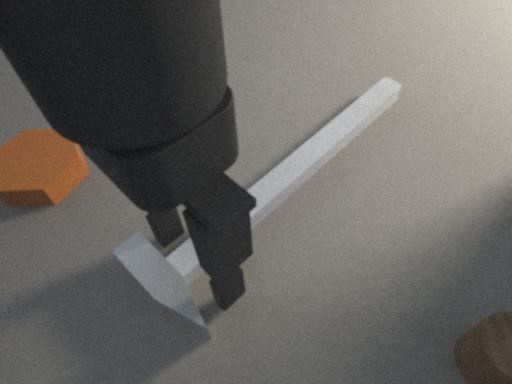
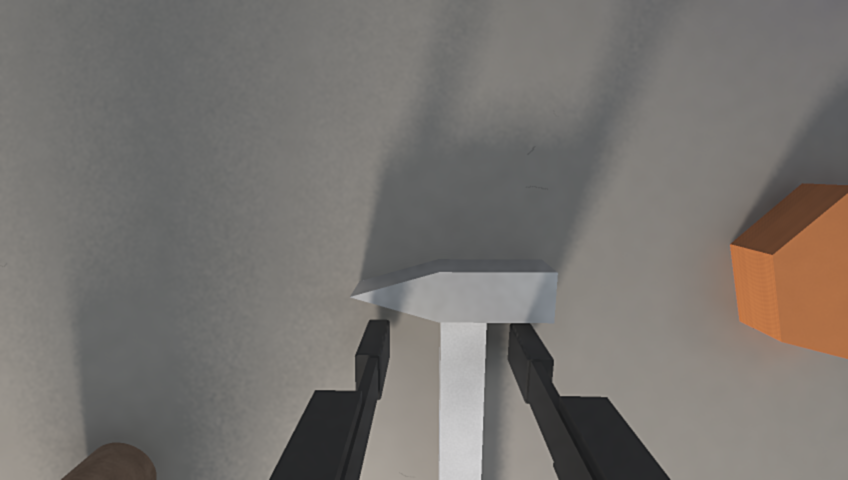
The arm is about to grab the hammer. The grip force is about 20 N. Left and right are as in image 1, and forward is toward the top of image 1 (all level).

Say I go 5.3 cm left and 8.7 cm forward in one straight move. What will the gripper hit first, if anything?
The hammer
